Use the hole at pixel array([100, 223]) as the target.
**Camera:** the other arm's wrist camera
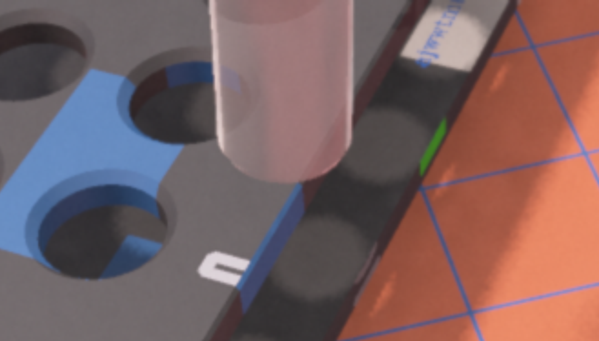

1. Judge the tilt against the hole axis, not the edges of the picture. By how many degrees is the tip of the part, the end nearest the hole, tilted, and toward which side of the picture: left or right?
4.3° to the left
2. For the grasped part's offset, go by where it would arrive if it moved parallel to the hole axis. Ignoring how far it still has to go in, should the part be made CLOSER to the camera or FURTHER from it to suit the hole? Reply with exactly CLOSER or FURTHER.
FURTHER
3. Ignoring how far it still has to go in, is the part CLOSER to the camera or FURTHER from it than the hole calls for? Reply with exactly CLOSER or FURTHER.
CLOSER
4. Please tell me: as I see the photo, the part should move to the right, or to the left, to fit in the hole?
To the left
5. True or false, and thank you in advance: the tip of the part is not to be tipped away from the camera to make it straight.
False
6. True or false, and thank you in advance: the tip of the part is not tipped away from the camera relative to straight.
True
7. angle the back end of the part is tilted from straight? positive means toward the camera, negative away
-3.5°
